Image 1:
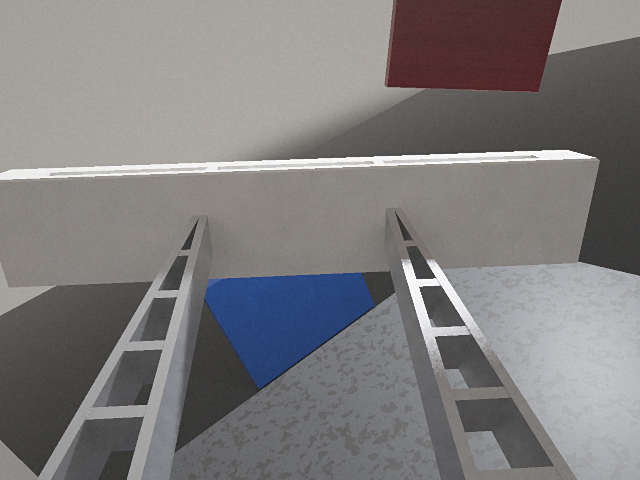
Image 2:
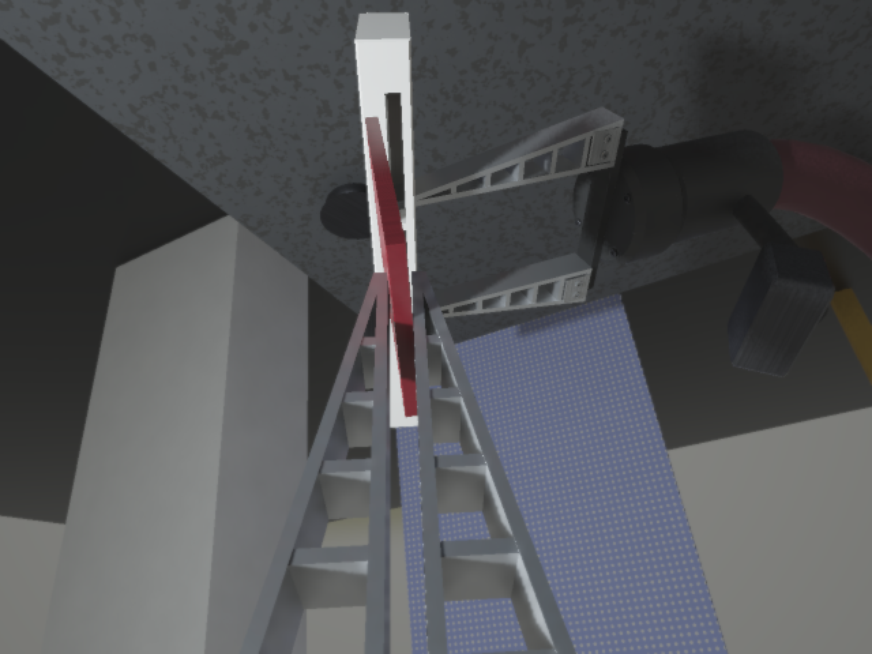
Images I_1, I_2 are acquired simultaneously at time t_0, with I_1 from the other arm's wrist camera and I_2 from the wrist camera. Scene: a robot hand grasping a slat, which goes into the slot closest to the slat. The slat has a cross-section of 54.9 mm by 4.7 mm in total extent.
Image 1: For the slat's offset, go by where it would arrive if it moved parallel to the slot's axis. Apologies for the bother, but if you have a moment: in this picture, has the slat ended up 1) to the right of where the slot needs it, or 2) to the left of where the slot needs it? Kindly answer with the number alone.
2
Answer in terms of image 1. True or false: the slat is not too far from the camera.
False
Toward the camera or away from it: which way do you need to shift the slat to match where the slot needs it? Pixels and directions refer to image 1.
Toward
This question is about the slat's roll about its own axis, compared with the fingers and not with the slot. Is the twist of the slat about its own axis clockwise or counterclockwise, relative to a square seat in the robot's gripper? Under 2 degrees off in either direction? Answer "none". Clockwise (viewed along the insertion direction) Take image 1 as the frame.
Counterclockwise
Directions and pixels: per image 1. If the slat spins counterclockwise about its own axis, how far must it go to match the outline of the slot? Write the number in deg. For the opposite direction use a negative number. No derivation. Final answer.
-2
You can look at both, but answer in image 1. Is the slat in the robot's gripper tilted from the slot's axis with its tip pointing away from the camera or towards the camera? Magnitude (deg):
4 degrees away
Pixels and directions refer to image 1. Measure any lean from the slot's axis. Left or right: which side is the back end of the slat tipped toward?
Right
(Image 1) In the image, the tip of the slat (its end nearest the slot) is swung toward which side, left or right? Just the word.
left
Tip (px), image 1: (461, 89)
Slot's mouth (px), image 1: (460, 159)
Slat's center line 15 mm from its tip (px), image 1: (469, 42)
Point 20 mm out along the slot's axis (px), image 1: (466, 101)
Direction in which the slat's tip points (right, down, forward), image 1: [-0.04, 0.89, 0.45]
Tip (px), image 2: (379, 190)
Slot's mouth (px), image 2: (396, 163)
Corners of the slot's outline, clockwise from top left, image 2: (384, 93), (401, 92), (406, 223), (392, 224)
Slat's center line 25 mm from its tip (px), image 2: (384, 219)
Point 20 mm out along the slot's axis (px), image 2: (396, 186)
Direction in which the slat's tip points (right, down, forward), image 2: [-0.14, -0.60, 0.78]
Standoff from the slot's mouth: 24 mm
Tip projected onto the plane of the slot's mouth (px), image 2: (380, 163)
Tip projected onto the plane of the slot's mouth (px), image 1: (455, 156)
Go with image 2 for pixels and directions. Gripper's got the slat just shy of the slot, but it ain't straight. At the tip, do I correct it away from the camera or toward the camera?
Toward
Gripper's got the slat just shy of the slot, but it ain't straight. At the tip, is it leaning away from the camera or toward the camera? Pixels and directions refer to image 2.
Away
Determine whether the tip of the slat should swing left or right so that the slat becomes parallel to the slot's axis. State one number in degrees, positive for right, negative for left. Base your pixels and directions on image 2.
5
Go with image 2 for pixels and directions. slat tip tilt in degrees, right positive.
-5
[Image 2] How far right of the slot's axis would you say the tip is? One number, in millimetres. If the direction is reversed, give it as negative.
-6
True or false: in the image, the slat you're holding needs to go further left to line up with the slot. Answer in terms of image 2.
False
